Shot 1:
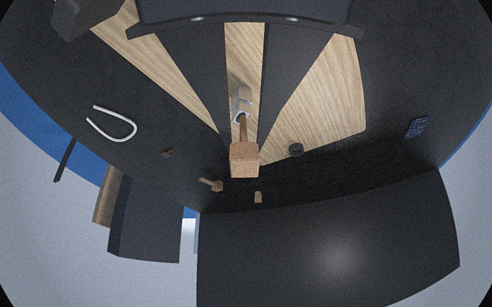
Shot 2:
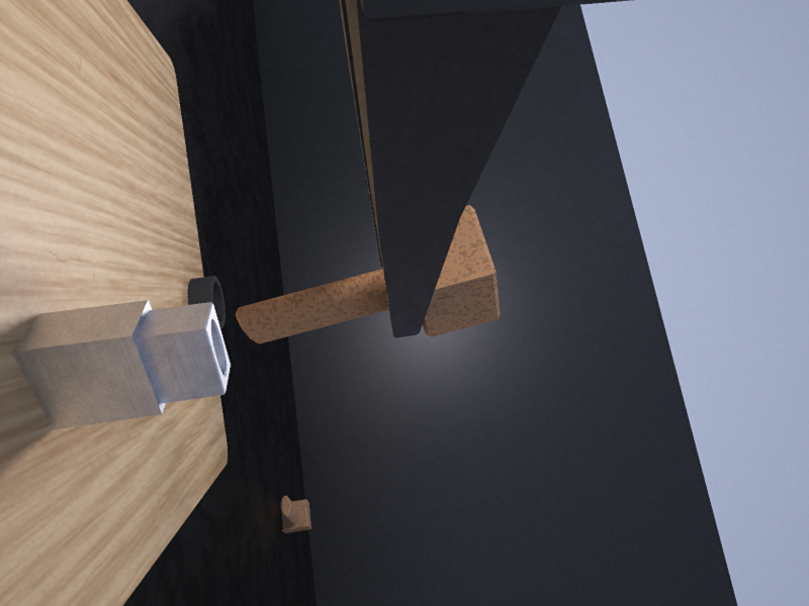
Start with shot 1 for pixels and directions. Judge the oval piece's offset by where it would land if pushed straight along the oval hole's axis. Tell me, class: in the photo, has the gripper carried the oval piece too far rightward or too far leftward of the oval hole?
It has carried it too far rightward.
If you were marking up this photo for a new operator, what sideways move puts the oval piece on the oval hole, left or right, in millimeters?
Left, 2.6 mm
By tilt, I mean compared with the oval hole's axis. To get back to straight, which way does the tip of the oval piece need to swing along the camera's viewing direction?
Toward the camera
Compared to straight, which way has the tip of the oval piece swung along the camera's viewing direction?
Away from the camera
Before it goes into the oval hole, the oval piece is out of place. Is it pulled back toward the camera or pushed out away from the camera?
Pulled back
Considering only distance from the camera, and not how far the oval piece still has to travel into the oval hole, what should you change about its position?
Move it farther from the camera
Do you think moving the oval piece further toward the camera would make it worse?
Yes
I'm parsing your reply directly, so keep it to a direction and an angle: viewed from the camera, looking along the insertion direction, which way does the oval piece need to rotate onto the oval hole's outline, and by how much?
clockwise 25.2°
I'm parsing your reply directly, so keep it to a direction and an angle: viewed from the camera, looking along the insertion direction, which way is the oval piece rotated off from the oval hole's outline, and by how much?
counterclockwise 25.2°
